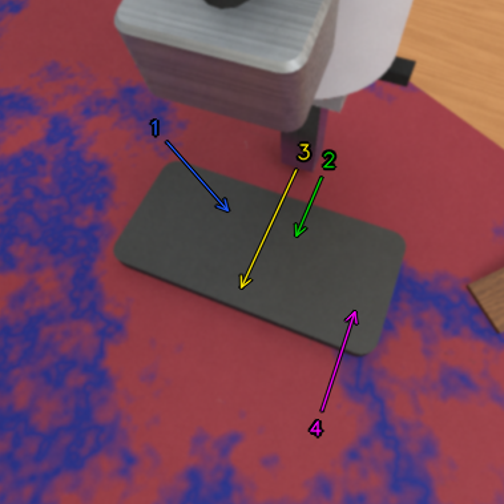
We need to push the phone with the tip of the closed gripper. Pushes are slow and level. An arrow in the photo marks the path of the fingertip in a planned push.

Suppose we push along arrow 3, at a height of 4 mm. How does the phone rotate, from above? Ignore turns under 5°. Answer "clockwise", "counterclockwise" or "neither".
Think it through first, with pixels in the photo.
The push goes from [296, 169] to [241, 287].
In the photo, it goes mostly down.
The center of mass is at [259, 249].
The push's line passes through the center of mass.
Pushing down, through the center of mass, slides it with almost no turn.
Answer: neither
